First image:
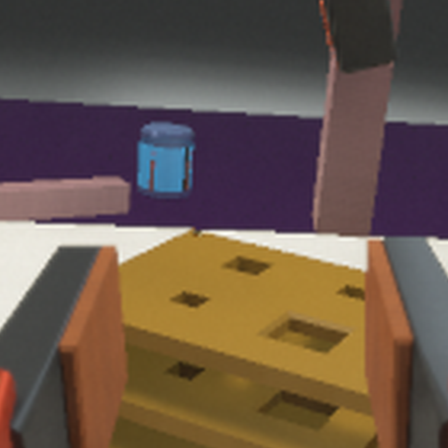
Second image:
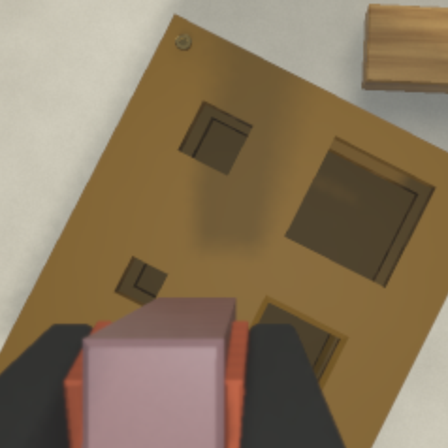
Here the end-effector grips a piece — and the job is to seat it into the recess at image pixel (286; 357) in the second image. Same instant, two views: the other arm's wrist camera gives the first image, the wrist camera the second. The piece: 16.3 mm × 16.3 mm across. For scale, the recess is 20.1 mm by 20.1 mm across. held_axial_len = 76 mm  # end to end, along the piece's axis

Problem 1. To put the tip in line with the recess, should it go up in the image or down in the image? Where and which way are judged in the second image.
Down

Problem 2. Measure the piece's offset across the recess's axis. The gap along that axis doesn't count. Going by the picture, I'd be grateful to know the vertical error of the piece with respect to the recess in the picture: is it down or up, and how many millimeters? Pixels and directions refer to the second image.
Up, 8.6 mm

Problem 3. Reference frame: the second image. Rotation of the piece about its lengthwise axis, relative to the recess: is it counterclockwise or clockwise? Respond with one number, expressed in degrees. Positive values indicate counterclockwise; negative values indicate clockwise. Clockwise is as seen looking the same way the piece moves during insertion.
27

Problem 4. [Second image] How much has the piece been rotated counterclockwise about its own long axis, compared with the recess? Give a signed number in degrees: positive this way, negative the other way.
27

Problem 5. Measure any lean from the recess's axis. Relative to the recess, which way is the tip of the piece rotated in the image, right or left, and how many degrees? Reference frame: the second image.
Left, 2 degrees
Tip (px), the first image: (339,228)
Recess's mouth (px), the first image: (306,331)
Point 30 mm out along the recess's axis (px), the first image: (317,237)
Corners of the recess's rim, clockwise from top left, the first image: (262,334), (290,313), (349,329), (324,351)
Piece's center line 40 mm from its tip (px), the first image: (356,101)
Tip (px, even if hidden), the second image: (197,335)
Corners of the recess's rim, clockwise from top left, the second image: (268,302), (341,339), (304,412), (231,375)
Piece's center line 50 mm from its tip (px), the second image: (174,374)
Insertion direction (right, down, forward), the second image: [0.00, 0.03, 1.00]
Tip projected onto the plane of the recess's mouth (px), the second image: (209,322)
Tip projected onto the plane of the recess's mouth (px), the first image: (330,309)
